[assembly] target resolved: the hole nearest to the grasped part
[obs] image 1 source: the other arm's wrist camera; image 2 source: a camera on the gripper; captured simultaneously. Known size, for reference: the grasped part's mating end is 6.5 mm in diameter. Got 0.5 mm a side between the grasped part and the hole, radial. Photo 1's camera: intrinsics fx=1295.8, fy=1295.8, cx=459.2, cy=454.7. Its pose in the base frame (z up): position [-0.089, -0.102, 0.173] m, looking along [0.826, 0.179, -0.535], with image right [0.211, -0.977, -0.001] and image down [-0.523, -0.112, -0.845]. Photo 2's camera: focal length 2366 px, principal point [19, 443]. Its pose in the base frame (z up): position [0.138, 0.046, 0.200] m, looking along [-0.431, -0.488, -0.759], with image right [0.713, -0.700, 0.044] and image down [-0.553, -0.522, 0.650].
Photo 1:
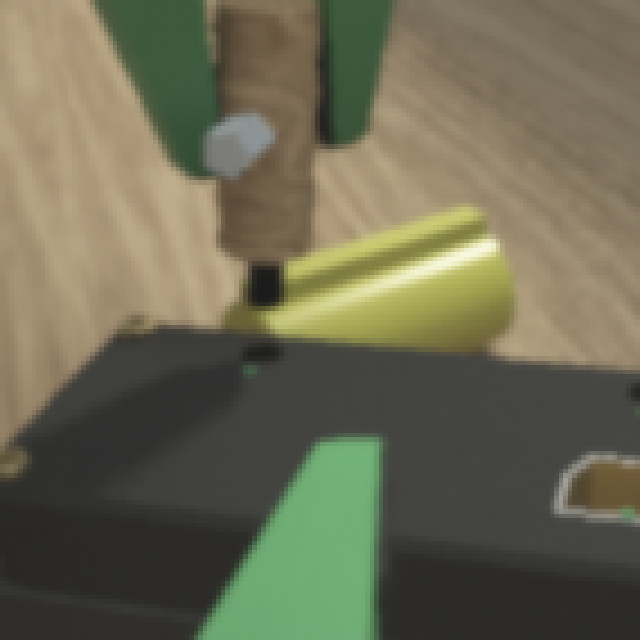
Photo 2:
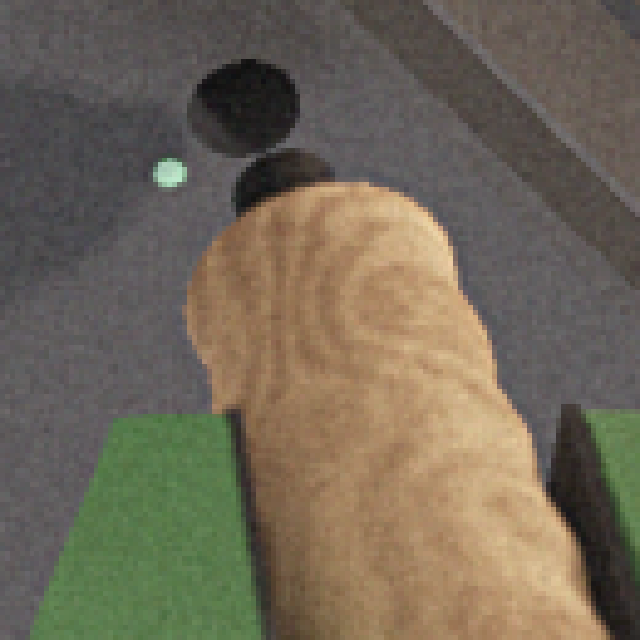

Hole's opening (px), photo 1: [262, 353]
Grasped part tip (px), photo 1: [265, 302]
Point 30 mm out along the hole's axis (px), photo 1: [246, 183]
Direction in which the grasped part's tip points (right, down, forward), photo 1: [-0.08, 0.85, 0.52]
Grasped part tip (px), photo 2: [283, 189]
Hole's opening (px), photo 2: [243, 109]
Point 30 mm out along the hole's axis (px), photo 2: [307, 404]
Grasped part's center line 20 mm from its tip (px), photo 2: [356, 401]
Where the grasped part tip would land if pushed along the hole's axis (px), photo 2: [264, 109]
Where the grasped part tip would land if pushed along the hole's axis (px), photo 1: [269, 351]

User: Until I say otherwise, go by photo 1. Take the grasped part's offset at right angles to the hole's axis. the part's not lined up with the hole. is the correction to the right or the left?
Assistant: to the left

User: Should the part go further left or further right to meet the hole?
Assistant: left

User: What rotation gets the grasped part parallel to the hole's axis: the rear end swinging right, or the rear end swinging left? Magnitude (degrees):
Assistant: 5 degrees left

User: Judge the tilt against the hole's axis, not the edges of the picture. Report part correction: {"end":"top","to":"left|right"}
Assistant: {"end":"top","to":"left"}

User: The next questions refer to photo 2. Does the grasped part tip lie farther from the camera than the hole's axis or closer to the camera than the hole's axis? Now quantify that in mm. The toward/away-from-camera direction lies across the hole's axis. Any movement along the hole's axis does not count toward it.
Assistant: 0.4 mm farther

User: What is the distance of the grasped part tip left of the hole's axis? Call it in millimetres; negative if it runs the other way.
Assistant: -1.3
